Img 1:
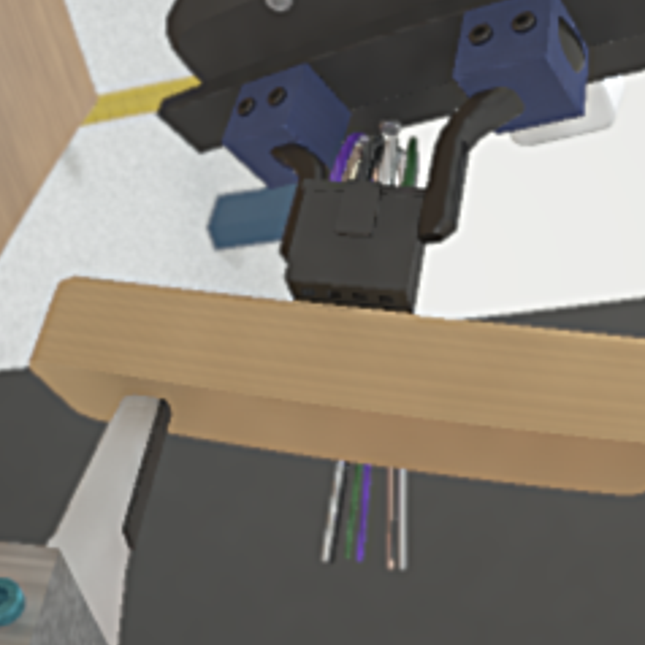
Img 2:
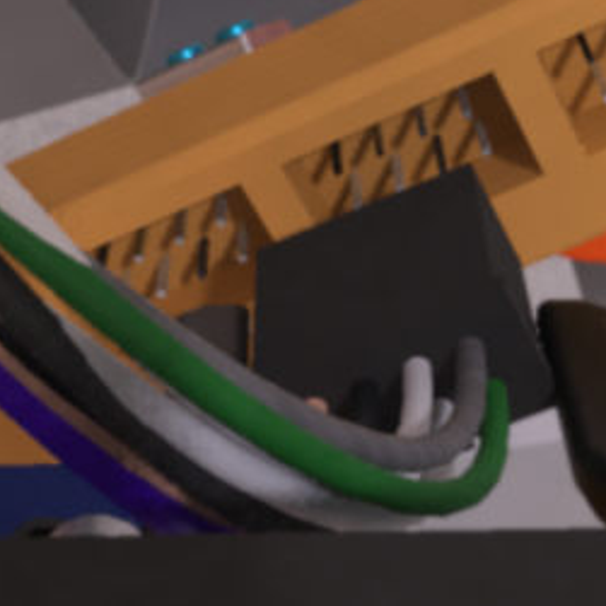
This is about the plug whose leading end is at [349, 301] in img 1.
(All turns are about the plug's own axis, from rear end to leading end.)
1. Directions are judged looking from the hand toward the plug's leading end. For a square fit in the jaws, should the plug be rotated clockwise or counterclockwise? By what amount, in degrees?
Clockwise, 25.4°
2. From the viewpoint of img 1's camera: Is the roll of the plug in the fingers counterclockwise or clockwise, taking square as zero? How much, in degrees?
Clockwise, 25.4°
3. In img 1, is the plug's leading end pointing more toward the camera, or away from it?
Toward
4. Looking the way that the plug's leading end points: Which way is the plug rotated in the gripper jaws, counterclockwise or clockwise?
Counterclockwise
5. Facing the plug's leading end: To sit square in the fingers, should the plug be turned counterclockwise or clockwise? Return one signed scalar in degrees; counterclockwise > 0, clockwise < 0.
25.4
